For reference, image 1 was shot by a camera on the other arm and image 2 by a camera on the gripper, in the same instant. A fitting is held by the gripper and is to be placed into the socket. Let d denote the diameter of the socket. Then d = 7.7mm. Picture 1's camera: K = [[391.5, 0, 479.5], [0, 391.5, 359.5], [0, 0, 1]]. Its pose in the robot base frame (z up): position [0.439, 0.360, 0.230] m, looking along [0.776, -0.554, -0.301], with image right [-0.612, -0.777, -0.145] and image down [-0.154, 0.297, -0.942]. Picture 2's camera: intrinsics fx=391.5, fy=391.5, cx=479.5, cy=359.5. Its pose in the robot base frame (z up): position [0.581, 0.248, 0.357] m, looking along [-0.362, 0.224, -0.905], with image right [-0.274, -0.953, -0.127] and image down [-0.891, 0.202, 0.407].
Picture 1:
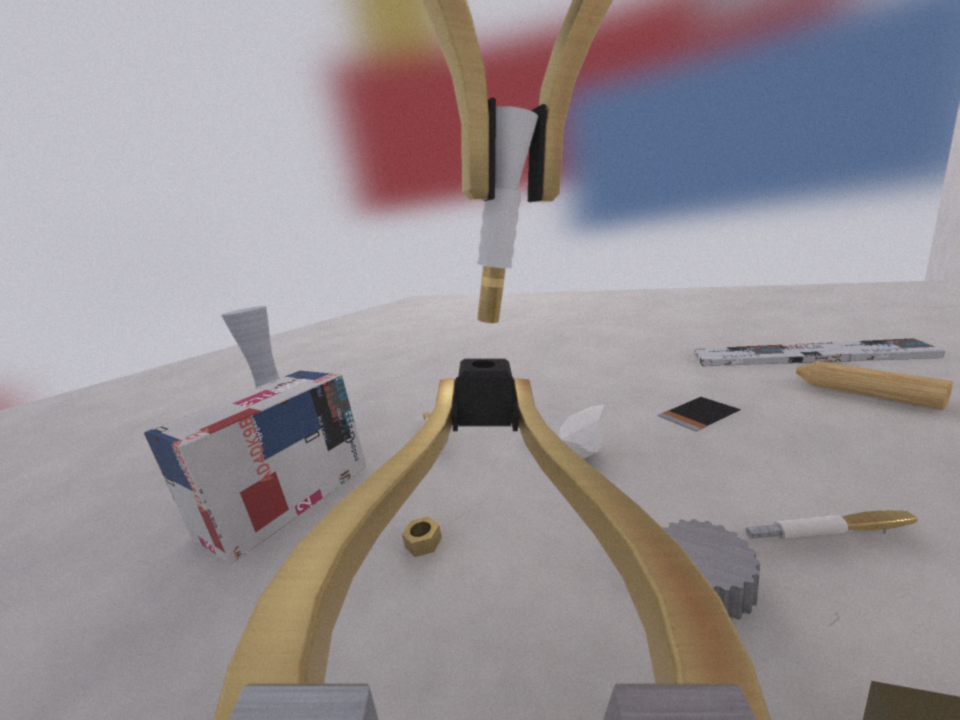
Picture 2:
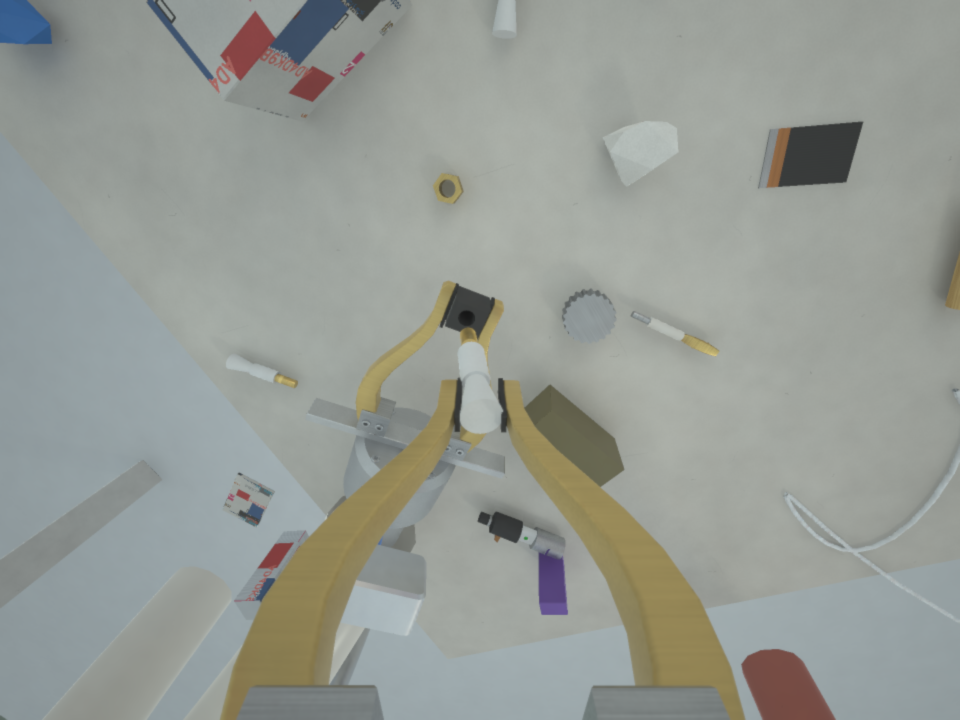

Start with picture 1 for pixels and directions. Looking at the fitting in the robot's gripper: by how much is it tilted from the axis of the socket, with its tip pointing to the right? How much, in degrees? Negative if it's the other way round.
-6
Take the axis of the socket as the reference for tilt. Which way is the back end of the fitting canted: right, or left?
It's canted right.
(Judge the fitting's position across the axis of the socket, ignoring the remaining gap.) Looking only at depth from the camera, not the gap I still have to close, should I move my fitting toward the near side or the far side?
Toward the far side.
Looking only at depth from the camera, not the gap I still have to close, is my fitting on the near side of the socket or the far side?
It's on the near side.
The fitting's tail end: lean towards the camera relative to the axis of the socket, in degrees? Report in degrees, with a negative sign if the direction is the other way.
0
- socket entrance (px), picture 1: (483, 364)
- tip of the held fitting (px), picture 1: (488, 320)
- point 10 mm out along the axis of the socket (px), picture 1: (483, 333)
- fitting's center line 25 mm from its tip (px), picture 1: (498, 234)
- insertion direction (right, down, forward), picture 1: [0.00, 0.95, 0.31]
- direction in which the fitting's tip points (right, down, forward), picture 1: [-0.11, 0.94, 0.32]
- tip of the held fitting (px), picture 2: (467, 334)
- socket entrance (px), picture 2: (466, 318)
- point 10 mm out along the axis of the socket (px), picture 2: (466, 326)
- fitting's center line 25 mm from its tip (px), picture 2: (473, 365)
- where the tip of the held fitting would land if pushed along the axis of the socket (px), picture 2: (468, 321)
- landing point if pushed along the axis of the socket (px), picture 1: (487, 365)
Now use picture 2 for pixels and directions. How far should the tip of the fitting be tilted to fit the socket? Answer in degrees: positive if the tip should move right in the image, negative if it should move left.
+6°
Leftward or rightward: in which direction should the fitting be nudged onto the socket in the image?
Leftward
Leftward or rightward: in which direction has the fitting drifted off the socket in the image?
Rightward
